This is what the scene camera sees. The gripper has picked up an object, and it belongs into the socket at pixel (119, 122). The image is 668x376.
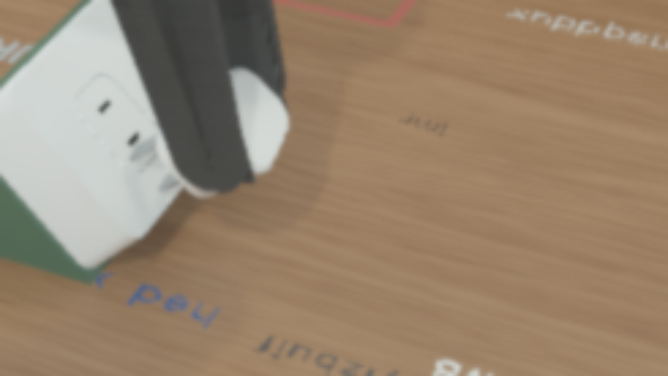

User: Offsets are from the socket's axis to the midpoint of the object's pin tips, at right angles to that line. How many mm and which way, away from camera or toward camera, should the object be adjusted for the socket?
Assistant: 5.4 mm away from the camera.
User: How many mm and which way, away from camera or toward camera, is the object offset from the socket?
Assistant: 5.4 mm toward the camera.
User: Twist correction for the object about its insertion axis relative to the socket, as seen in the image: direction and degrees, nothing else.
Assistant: clockwise 10°
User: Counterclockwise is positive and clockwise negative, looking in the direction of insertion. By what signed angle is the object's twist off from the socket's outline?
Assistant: +10°
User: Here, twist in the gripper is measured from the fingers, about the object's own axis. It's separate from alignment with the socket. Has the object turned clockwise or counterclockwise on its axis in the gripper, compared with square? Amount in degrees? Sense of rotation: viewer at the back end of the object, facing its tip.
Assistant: 0 degrees
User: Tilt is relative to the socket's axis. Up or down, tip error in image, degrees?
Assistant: Up 7°
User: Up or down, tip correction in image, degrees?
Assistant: Down 7°
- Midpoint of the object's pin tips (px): (148, 169)
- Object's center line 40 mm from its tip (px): (246, 121)
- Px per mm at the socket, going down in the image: 3.5
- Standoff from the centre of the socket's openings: 3.3 mm
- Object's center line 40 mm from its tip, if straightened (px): (238, 106)
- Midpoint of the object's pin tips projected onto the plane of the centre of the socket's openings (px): (141, 173)
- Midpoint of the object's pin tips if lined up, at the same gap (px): (126, 117)
